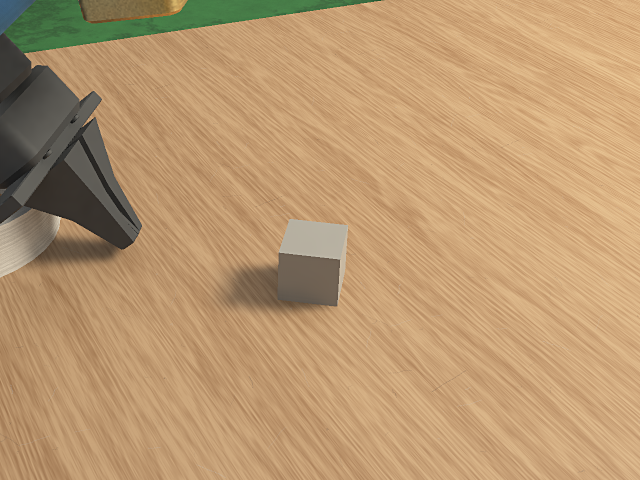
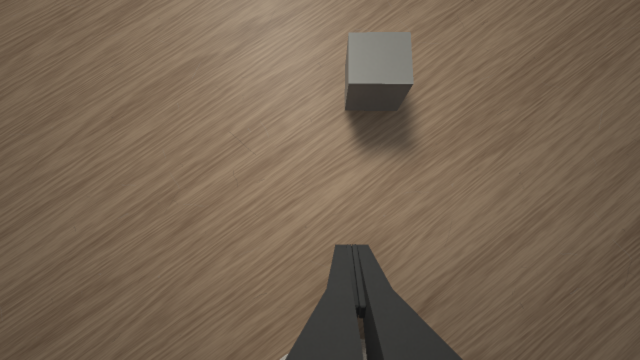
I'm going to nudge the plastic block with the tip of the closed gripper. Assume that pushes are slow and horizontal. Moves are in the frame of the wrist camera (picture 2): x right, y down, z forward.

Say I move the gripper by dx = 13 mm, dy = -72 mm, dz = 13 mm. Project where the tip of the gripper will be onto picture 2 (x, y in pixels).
(372, 98)

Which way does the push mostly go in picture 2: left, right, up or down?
up

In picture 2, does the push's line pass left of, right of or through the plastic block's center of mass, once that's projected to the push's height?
Through it

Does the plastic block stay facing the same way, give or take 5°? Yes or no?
Yes
